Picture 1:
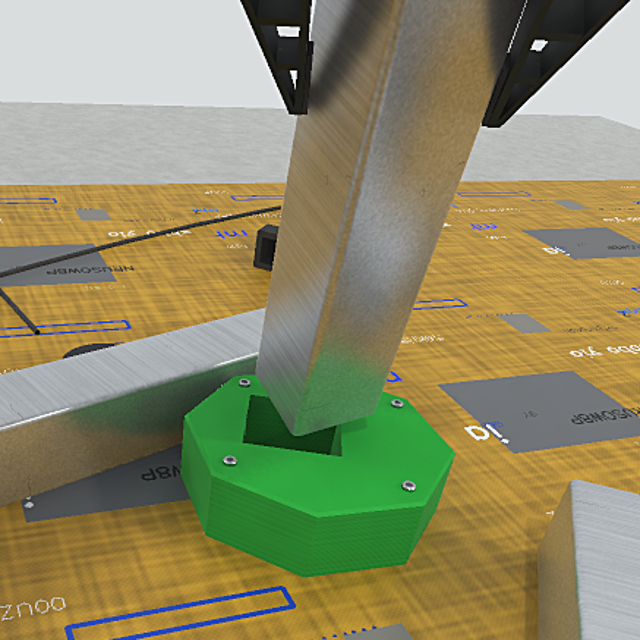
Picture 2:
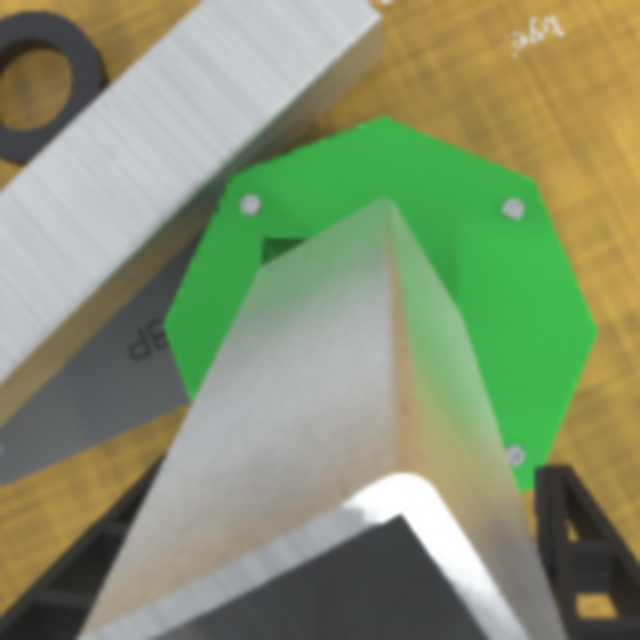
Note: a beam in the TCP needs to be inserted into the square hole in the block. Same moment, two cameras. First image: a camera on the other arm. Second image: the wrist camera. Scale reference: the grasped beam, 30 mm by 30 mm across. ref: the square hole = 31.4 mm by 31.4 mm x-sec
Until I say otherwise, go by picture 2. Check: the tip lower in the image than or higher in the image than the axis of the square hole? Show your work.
Tip at (360, 300), square hole at (337, 316)
Gap along the axis ≈ 11.6 mm
Pushed straight in, it lands at (362, 304)
Its miss has a component of 11.4 px toward the top of the picture
Scale that way ≈ 4.97 px/mm
Offset = 11.4 / 4.97 = 2.3 mm
=> Higher
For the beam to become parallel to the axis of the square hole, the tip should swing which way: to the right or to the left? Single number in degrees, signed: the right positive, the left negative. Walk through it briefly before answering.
Tip at (360, 300)
50 mm back along its center line: (356, 376)
If it were straight, that would be at (350, 271)
The difference has a component of 7.2 px to the right
At about 6.79 px/mm, that's 7.2 / 6.79 = 1.1 mm
Its top leans asin(1.1 / 50) = 1° that way, so its tip points to the left
=> 1
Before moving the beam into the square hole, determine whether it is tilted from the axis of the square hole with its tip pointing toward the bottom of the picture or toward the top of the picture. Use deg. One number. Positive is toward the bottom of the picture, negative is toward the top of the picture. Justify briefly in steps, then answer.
Tip at (360, 300)
50 mm back along its center line: (356, 376)
If it were straight, that would be at (350, 271)
The difference has a component of 104.3 px toward the bottom of the picture
At about 6.8 px/mm, that's 104.3 / 6.8 = 15.3 mm
Its top leans asin(15.3 / 50) = 18° that way, so its tip points toward the top of the picture
=> -18
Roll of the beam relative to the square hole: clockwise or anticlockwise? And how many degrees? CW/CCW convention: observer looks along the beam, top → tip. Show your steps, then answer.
Across its tip, its midline runs from (293, 338) to (428, 260)
Matched to the square hole, that would run from (282, 298) to (439, 300)
So it's rolled about 31° anticlockwise
=> Anticlockwise, 31°
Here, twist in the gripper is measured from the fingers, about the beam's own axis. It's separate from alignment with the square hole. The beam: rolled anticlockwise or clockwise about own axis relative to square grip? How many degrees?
Anticlockwise, 31°
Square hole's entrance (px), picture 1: (293, 424)
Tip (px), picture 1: (314, 391)
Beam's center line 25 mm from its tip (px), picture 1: (330, 332)
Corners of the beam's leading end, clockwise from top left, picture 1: (253, 370), (333, 349), (378, 413), (293, 437)
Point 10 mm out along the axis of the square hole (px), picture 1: (298, 397)
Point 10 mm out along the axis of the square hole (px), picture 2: (335, 312)
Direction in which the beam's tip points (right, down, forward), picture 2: [-0.06, -0.09, 0.99]
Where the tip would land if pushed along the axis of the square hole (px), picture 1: (308, 422)
